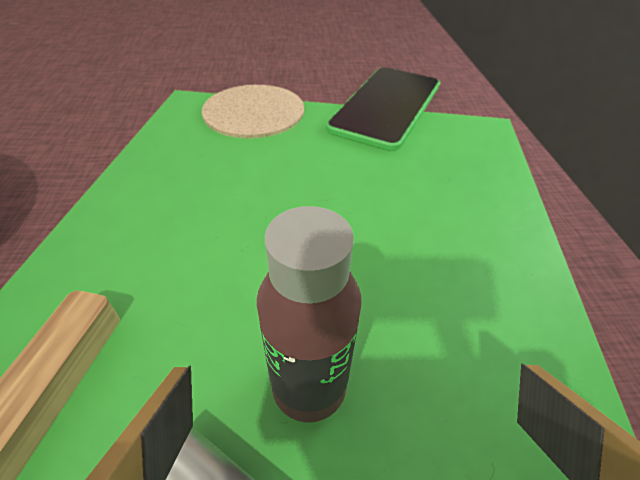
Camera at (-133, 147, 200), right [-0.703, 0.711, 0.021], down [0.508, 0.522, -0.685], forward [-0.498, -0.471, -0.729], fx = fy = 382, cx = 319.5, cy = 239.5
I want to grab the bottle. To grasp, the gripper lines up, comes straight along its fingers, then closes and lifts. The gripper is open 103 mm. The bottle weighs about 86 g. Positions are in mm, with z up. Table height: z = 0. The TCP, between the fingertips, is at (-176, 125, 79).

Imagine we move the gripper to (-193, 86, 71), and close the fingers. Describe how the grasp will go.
It's held firmly, and lifts cleanly.

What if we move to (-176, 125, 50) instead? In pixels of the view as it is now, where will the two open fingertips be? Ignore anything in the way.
(209, 426) and (488, 423)

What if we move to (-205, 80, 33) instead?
(213, 326) and (421, 326)

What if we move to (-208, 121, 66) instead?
(266, 342) and (533, 341)
